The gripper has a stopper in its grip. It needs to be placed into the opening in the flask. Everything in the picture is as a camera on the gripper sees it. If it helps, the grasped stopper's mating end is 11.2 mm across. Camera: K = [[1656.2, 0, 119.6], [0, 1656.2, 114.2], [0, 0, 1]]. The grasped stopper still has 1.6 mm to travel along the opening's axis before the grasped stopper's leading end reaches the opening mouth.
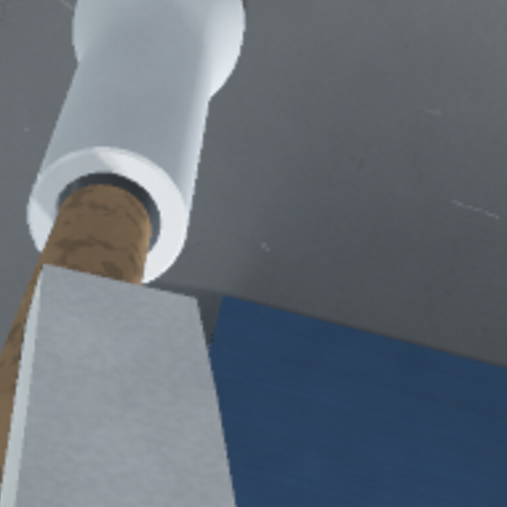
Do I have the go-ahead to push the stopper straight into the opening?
Yes. It's lined up and straight, so slide it straight in.
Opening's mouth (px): [106, 221]
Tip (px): [103, 227]
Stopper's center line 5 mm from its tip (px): [96, 250]
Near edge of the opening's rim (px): [119, 174]
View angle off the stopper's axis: 29°
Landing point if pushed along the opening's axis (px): [105, 220]
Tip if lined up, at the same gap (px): [104, 228]
